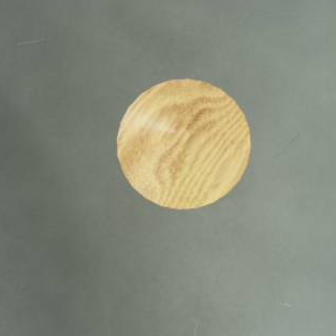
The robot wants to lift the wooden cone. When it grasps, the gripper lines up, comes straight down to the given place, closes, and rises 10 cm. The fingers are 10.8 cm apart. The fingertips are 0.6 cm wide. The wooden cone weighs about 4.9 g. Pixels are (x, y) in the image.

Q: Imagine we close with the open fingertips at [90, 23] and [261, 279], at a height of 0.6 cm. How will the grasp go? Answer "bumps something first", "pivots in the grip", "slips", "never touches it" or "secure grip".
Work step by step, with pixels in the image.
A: Way in: clear.
The fingers overlap it by 0.7 cm from their tips.
They meet a corner or a slope.
That's too steep for friction to hold.
Answer: slips
